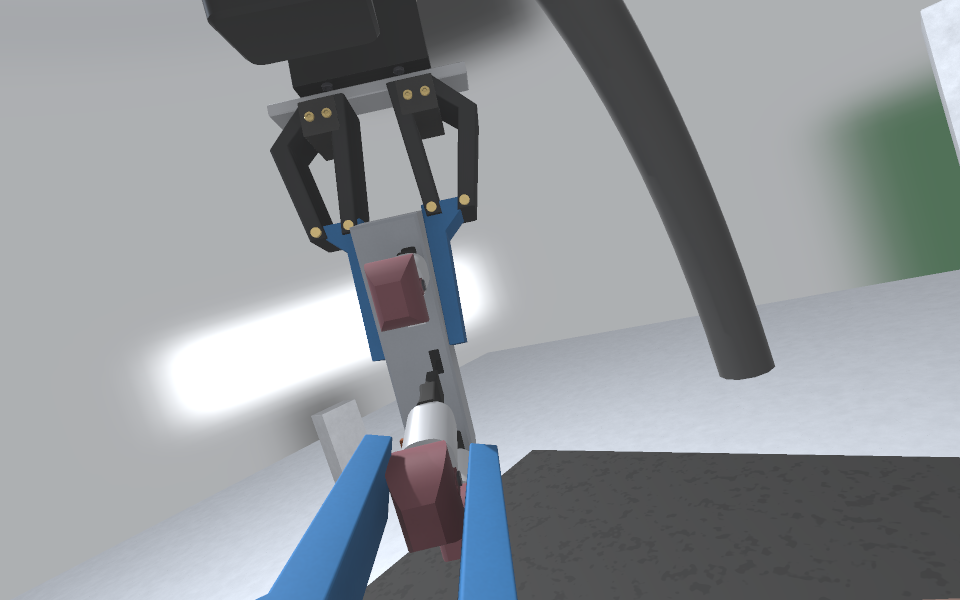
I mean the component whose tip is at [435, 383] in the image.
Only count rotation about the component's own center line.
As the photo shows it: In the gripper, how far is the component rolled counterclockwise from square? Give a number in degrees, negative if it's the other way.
+18
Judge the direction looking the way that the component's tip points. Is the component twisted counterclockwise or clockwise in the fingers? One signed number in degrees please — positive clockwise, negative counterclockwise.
-18
